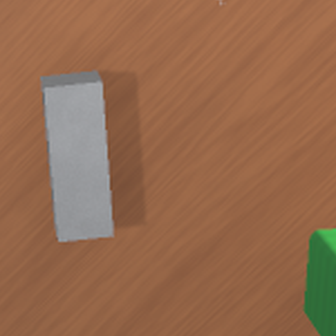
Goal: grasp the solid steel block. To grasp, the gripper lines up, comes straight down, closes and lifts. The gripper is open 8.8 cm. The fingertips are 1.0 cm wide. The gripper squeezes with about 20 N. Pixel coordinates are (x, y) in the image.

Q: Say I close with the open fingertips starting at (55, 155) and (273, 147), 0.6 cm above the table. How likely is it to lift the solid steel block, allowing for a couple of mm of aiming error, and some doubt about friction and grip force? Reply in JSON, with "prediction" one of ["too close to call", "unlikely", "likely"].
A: {"prediction": "unlikely"}
